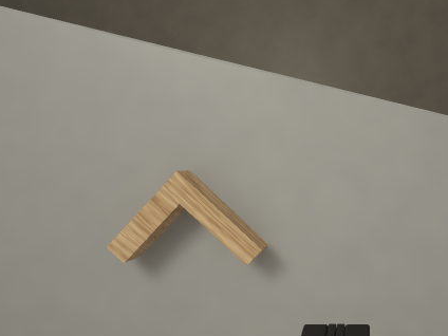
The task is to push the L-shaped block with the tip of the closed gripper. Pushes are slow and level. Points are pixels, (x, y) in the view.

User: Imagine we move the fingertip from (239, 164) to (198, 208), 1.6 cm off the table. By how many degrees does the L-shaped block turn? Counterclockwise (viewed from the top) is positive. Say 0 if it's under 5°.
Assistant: 0
